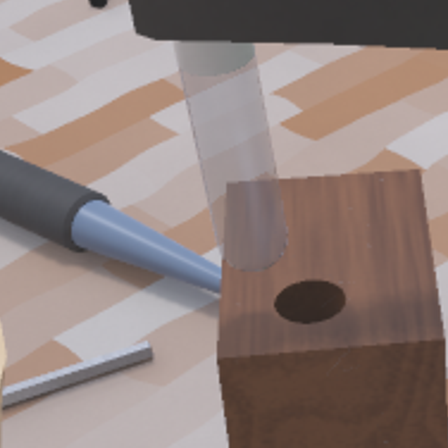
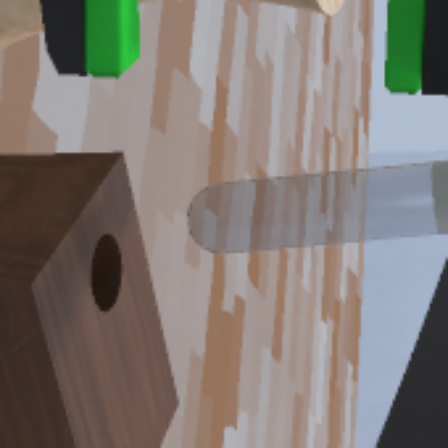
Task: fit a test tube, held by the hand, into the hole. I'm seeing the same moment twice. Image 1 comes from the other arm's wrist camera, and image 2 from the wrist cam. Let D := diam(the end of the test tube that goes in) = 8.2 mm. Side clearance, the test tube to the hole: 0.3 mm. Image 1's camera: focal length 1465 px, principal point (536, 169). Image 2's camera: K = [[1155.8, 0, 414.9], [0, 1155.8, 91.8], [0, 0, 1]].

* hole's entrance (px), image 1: (310, 301)
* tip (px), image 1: (257, 263)
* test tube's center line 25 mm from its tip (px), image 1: (221, 84)
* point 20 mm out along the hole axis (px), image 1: (297, 164)
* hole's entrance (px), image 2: (106, 272)
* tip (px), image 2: (189, 221)
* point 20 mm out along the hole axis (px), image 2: (279, 271)
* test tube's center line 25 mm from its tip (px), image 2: (403, 201)
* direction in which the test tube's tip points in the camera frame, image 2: [-0.99, 0.10, 0.11]
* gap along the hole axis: 8.6 mm
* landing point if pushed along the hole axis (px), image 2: (118, 222)
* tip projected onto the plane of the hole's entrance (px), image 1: (264, 320)
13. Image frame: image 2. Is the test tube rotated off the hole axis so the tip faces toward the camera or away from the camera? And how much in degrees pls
toward, 1 degree
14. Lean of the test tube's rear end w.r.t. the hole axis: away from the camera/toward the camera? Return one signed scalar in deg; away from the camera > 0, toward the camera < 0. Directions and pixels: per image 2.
1
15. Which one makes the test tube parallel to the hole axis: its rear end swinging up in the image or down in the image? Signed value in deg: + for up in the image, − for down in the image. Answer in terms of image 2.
-4
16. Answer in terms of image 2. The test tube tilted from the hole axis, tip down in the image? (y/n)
yes
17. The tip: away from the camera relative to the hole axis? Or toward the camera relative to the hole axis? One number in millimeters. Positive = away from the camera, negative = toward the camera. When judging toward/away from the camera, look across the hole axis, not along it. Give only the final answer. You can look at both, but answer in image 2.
2.9
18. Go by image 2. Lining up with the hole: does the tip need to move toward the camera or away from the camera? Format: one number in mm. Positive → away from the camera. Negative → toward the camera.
-2.9
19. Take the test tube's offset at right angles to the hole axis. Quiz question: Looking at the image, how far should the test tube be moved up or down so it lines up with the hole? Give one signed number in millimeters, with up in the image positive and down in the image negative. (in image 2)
-5.7 mm
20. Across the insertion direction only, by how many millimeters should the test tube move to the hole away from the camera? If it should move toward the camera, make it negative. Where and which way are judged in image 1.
+2.8 mm
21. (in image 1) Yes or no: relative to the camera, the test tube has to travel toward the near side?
No
